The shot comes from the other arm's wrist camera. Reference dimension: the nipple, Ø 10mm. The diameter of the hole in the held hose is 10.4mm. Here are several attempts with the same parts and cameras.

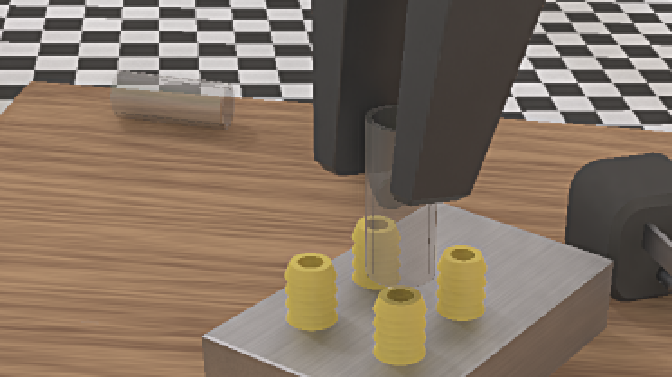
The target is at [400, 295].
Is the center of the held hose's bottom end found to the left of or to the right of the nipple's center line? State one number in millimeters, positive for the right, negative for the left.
0.0

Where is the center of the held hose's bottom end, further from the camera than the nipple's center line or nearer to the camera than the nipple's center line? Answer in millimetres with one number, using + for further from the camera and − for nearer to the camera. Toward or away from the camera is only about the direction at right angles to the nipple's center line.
0.0

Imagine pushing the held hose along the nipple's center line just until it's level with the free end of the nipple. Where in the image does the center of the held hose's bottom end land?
[400, 295]

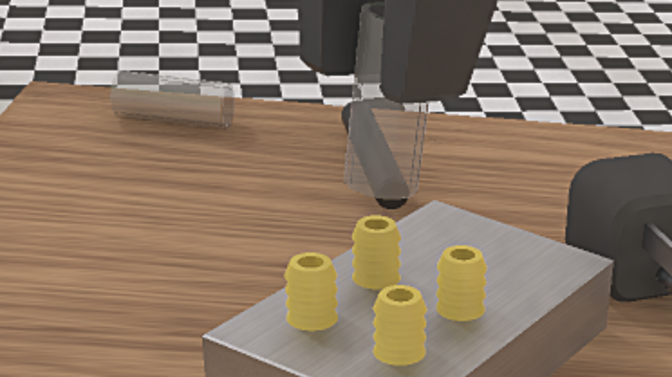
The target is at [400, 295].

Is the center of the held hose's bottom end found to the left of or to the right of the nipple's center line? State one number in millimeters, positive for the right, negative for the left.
-3.7

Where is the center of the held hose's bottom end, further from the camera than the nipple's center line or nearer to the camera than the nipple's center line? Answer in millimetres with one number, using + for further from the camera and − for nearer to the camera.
-3.7

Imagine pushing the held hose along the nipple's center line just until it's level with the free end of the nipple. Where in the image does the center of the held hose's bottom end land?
[380, 304]

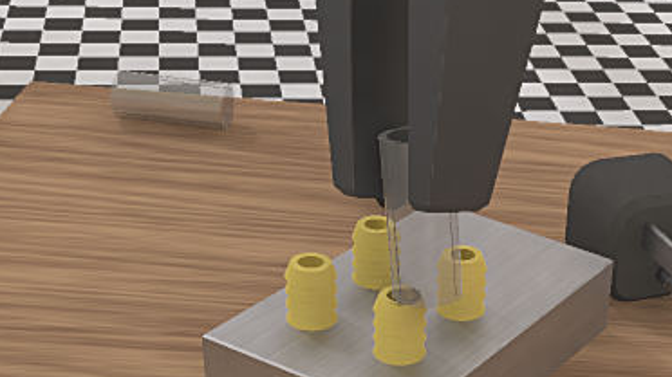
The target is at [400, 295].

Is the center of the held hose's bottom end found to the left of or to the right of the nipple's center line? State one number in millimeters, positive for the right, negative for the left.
5.2

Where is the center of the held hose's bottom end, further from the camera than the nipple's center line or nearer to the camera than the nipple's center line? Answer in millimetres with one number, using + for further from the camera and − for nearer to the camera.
-2.2

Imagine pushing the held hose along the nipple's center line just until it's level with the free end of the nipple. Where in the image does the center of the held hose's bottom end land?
[428, 301]

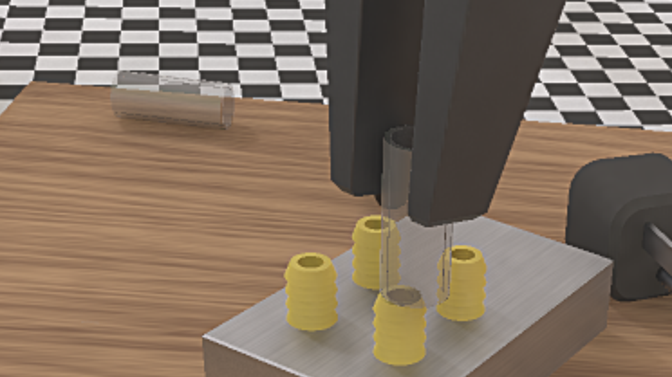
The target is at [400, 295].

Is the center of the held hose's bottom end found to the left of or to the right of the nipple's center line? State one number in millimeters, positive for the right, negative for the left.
2.7

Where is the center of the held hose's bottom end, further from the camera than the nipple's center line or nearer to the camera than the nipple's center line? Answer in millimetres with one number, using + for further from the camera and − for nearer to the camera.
-1.9

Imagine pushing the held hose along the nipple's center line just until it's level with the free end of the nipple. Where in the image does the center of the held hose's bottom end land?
[414, 300]

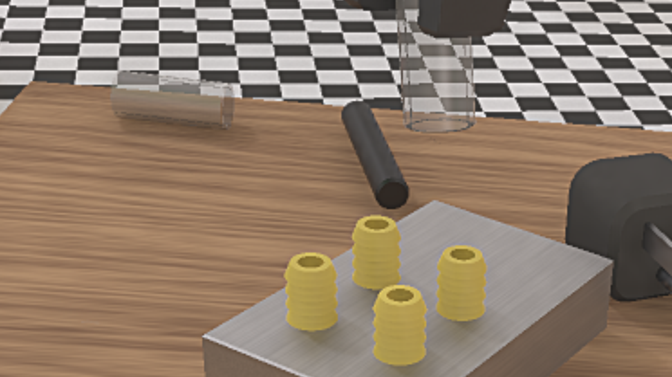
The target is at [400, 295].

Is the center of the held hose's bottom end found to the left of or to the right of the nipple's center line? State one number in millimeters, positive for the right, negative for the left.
6.7

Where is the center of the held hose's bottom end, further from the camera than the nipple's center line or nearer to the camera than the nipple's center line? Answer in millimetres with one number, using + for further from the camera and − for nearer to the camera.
8.3

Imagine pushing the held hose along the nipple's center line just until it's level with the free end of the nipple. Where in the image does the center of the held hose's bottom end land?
[435, 275]

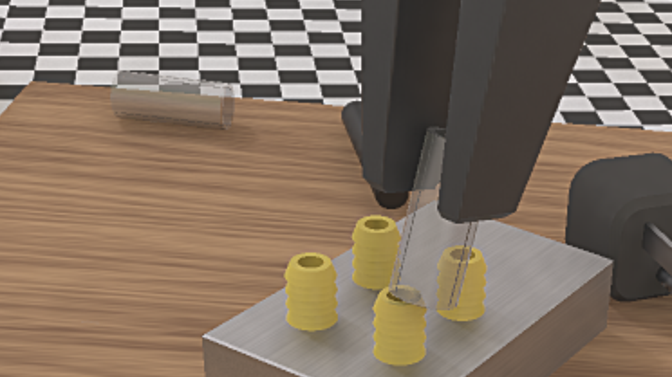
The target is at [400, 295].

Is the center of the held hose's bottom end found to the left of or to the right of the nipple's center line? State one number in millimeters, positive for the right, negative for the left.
4.2

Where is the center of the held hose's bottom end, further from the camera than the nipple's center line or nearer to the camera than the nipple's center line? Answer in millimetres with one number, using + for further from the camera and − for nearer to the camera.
-4.4

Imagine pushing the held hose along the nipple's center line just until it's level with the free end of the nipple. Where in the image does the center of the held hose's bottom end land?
[422, 307]

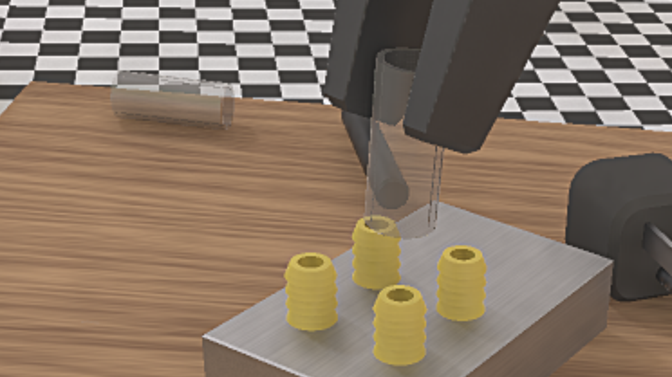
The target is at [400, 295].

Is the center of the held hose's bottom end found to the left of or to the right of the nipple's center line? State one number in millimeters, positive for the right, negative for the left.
-0.2

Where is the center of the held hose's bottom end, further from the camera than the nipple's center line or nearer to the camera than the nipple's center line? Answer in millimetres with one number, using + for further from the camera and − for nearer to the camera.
-1.6

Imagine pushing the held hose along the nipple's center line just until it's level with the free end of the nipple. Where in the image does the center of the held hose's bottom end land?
[399, 299]

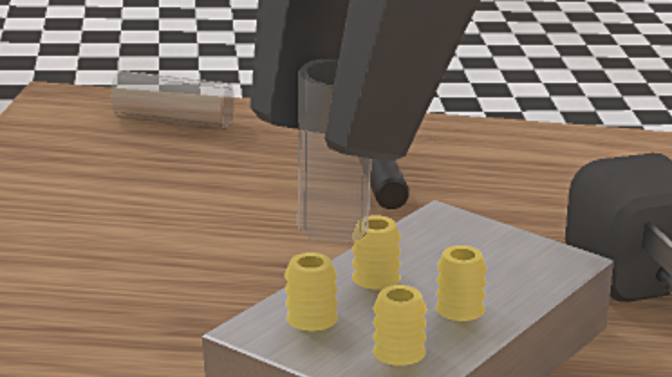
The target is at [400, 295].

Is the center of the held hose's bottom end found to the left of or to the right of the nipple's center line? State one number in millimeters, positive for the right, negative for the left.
-12.3

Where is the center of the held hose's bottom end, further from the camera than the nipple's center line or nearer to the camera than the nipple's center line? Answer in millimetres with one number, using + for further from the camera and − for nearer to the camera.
7.0

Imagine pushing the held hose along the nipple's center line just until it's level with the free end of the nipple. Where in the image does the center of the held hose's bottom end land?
[333, 276]
